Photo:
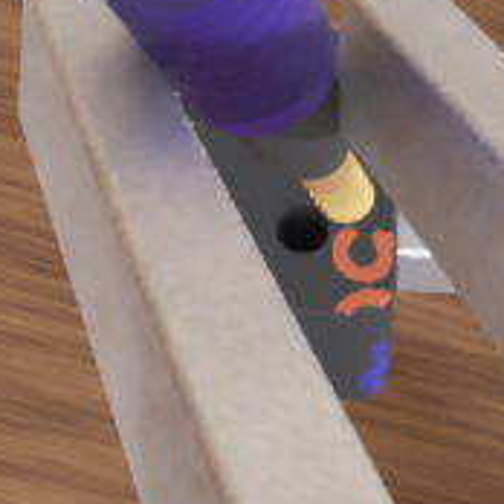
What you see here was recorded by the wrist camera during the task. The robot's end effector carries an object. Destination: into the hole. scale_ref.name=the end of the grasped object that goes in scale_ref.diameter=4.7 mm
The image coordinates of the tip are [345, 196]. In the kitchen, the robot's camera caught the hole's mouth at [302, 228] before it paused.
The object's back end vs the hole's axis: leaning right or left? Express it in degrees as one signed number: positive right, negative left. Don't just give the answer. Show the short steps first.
Tip at [345, 196]
30 mm back along its center line: [261, 68]
If it were straight, that would be at [351, 42]
The difference has a component of 89.7 px left
At about 14.56 px/mm, that's 89.7 / 14.56 = 6.2 mm
Its back end leans asin(6.2 / 30) = 12° that way, so its tip points right
=> -12

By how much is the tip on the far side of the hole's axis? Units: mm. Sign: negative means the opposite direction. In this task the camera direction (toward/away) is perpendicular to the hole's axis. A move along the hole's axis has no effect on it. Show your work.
Tip at [345, 196], hole at [302, 228]
Gap along the axis ≈ 19.0 mm
Pushed straight in, it lands at [343, 270]
Its miss has a component of 39.7 px towards the camera
Scale that way ≈ 10.22 px/mm
Offset = 39.7 / 10.22 = 3.9 mm
=> -3.9

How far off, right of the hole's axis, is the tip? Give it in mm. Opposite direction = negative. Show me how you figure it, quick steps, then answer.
Tip at [345, 196], hole at [302, 228]
Gap along the axis ≈ 19.0 mm
Pushed straight in, it lands at [343, 270]
Its miss has a component of 41.6 px right
Scale that way ≈ 11.08 px/mm
Offset = 41.6 / 11.08 = 3.8 mm
=> 3.8

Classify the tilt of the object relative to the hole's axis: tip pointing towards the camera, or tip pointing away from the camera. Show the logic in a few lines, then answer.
Tip at [345, 196]
30 mm back along its center line: [261, 68]
If it were straight, that would be at [351, 42]
The difference has a component of 25.2 px towards the camera
At about 12.74 px/mm, that's 25.2 / 12.74 = 2.0 mm
Its back end leans asin(2.0 / 30) = 4° that way, so its tip points away from the camera
=> away

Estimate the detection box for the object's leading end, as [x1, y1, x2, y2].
[317, 170, 374, 223]

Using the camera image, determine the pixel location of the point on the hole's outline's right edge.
[329, 230]

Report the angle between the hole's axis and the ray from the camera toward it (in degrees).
20

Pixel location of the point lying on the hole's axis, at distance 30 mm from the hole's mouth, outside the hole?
[299, 99]

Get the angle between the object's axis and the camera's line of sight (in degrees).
20
